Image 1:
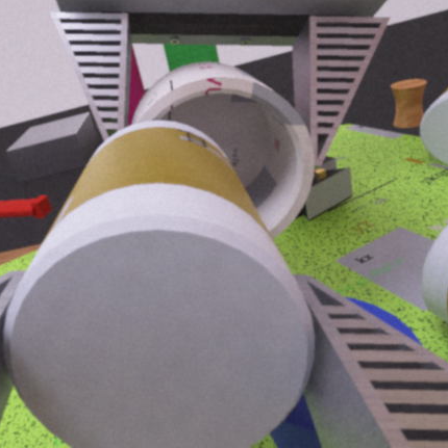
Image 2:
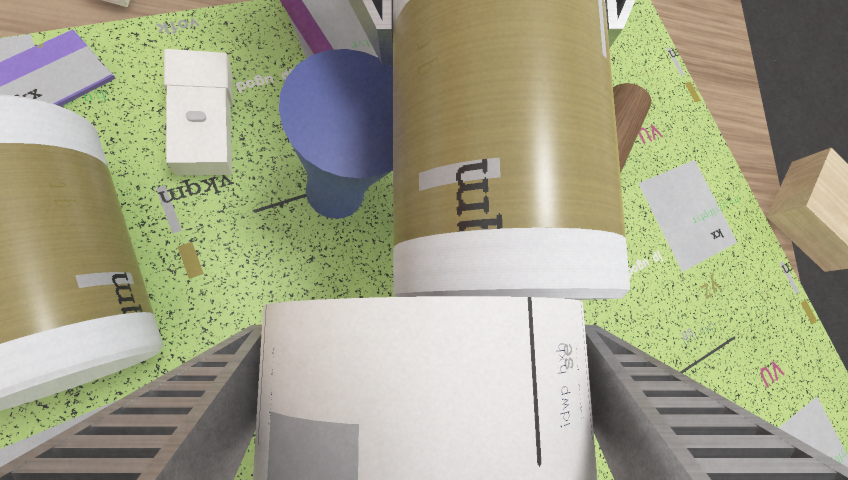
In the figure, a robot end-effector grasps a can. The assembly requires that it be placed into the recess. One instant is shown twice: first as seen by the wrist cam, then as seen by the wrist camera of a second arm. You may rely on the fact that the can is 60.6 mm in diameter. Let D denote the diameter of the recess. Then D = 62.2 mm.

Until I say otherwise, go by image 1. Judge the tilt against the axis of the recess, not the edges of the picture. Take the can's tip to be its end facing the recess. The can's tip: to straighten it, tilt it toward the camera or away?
Toward, by 2°.
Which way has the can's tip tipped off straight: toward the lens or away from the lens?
Away from the lens, by 2°.
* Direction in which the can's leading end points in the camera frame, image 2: [0.01, 0.99, -0.15]
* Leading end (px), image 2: (506,300)
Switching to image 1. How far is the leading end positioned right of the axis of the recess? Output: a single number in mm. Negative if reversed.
-23.6
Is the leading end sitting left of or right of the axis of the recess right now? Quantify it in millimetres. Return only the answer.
Left, 23.6 mm
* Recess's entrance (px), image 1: (217,175)
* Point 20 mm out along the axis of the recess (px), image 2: (422,227)
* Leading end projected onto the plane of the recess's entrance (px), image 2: (506,306)
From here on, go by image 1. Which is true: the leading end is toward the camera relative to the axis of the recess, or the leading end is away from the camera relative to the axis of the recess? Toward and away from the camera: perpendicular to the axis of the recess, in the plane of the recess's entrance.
Away
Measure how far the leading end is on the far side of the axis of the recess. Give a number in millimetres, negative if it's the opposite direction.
4.4
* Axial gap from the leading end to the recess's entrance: 1.6 mm
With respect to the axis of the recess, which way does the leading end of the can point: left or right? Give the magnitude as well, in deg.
Left, 1°
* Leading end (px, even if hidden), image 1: (159,196)
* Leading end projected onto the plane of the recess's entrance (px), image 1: (159,194)
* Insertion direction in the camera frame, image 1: [0.03, -0.38, 0.92]
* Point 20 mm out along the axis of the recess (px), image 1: (223,194)
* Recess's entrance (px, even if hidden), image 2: (423,306)
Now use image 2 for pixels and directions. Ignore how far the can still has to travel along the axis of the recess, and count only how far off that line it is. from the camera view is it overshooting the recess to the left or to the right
to the right
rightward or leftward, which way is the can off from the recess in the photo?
rightward
